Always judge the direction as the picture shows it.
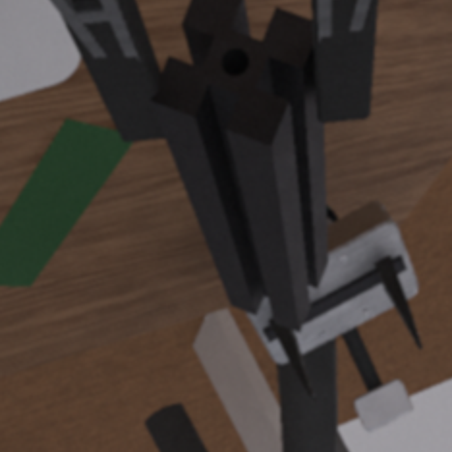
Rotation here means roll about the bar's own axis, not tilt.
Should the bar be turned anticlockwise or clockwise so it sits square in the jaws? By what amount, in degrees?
anticlockwise, 26°
